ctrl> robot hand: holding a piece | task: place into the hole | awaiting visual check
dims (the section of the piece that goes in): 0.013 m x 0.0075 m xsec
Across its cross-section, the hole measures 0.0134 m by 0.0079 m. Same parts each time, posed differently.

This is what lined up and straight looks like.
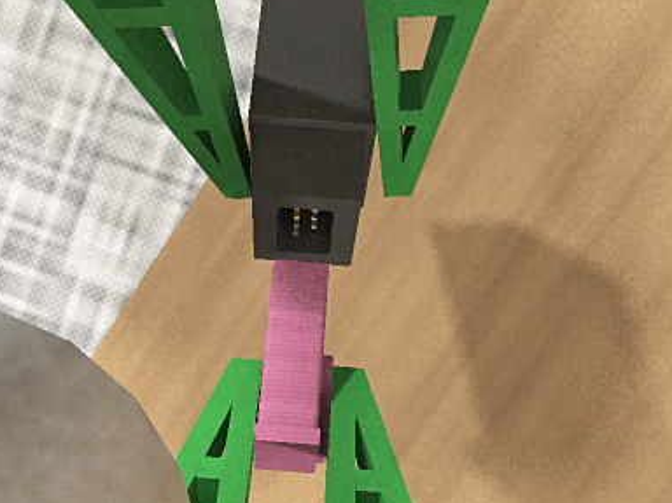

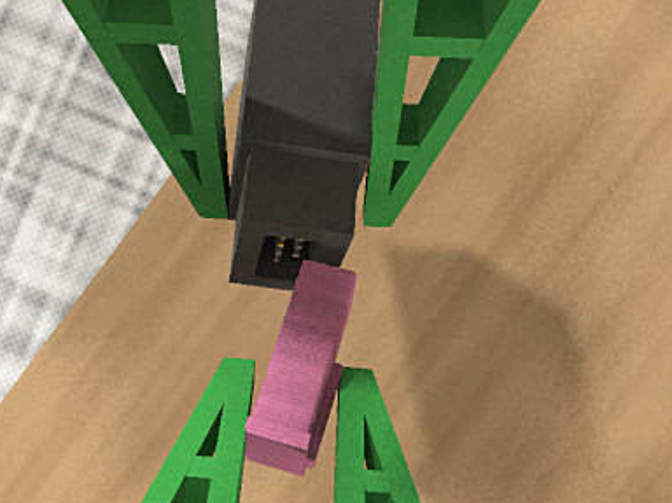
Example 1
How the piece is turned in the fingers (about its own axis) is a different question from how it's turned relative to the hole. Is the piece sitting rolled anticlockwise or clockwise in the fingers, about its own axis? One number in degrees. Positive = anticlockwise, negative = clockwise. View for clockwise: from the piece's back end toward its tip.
0

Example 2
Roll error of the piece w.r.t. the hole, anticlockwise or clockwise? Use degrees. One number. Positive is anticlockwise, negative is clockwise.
7

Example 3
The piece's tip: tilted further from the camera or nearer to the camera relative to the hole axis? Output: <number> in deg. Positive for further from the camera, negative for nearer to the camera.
-1

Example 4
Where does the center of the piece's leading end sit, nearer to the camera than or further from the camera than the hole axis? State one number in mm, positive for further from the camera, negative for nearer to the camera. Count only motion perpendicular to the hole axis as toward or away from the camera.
1.2

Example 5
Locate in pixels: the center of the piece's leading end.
(328, 284)

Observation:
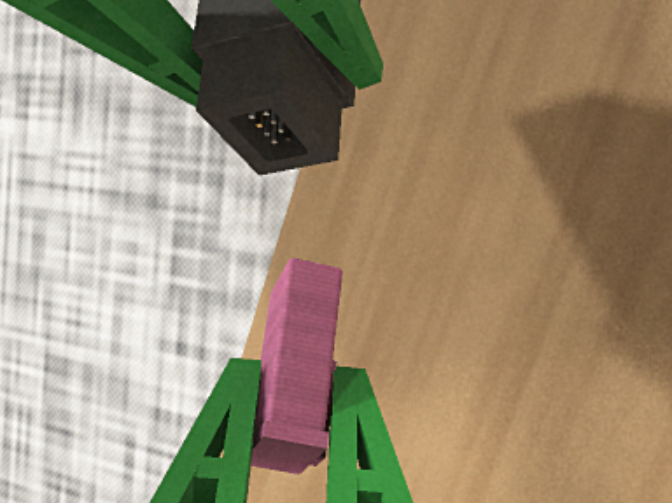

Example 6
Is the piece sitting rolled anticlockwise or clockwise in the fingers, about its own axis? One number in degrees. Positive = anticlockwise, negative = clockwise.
-12

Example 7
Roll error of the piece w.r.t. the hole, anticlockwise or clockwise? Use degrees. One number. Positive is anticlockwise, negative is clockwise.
-40

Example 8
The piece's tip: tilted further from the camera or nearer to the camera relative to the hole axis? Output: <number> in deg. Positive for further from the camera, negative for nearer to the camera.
1

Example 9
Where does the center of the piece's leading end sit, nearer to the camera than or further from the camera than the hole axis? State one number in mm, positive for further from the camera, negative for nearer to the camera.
-7.1

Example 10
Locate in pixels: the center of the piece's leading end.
(305, 281)

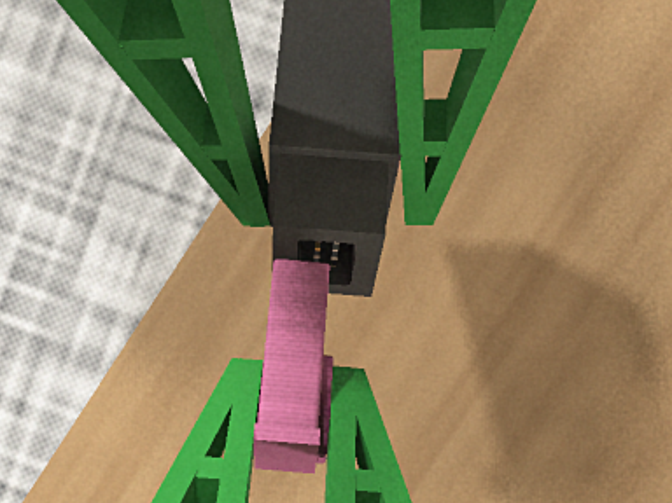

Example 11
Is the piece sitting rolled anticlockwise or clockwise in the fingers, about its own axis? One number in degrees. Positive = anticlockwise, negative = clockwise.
0

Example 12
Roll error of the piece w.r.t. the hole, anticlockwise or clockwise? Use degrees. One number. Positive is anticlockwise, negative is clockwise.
0

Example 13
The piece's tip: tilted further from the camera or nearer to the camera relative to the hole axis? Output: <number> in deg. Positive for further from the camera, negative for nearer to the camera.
0

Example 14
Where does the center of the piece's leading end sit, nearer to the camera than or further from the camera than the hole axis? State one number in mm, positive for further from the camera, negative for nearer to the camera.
1.1

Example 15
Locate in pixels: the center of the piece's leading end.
(300, 280)

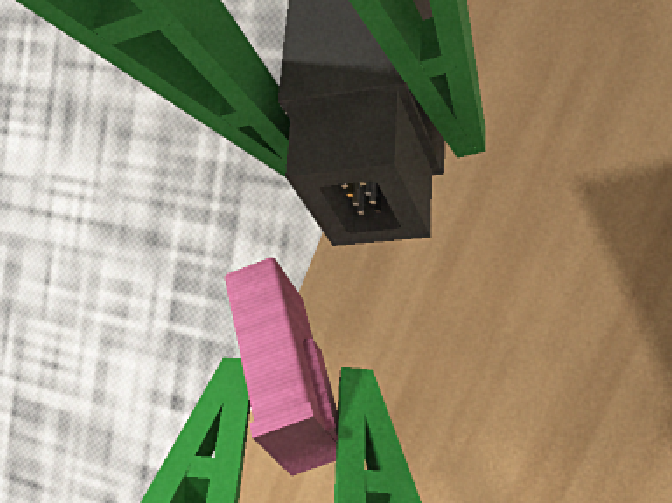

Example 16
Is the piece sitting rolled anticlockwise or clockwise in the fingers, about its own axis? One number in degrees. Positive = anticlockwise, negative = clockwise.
22

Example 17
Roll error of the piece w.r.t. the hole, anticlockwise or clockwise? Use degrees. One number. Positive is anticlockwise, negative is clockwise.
-1

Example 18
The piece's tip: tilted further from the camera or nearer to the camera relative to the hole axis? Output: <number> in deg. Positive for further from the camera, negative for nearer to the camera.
10

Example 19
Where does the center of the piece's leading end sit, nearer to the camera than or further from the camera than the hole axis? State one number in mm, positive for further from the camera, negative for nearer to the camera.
8.6

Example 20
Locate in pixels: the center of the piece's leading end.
(264, 287)

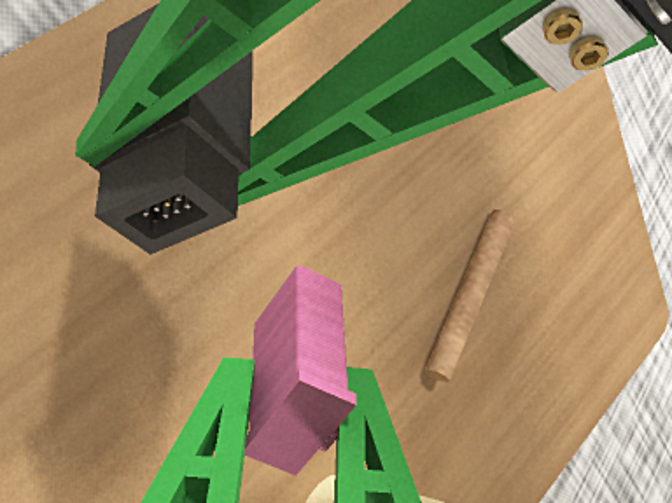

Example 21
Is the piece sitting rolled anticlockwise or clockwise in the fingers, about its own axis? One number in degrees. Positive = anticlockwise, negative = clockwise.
-27

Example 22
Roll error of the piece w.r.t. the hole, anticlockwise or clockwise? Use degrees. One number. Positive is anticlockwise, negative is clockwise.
25

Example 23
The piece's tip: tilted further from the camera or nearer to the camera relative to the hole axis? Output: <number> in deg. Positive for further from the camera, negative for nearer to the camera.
21

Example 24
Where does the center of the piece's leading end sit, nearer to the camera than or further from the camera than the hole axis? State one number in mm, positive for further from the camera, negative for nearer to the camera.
-20.2

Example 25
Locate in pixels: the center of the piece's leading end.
(297, 304)

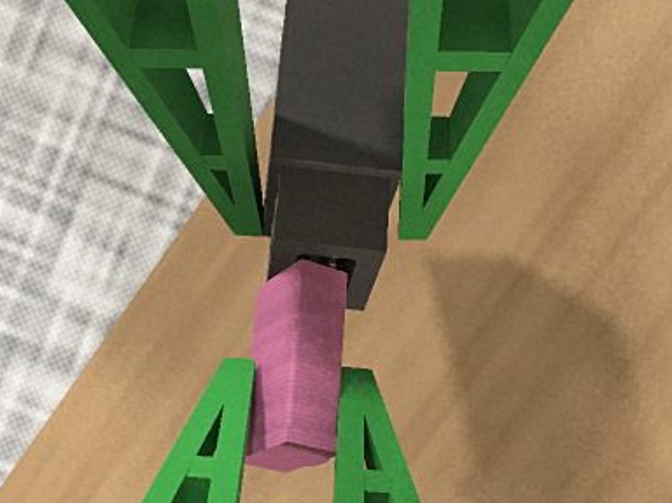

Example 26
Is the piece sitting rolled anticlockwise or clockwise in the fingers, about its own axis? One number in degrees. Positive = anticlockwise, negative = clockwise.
-28

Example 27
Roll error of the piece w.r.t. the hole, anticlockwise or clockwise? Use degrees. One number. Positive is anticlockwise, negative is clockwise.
-25

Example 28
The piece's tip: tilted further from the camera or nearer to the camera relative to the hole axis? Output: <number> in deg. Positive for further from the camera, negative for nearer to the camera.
0

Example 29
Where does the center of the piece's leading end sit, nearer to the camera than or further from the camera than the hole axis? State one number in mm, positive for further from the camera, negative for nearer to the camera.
0.9

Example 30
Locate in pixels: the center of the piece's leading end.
(301, 279)

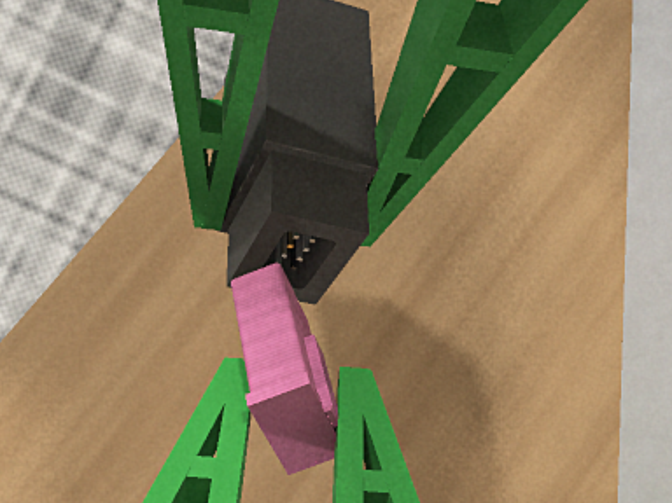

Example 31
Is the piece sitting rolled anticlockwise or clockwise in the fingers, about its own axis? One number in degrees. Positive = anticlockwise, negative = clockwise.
23

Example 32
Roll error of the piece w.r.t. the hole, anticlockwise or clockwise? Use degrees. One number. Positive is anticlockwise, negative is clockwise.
39

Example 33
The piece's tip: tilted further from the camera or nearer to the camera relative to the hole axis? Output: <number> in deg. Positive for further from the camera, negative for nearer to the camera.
17

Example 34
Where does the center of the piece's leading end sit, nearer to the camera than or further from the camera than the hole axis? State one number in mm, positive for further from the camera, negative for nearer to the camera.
0.8

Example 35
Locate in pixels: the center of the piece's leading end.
(270, 301)
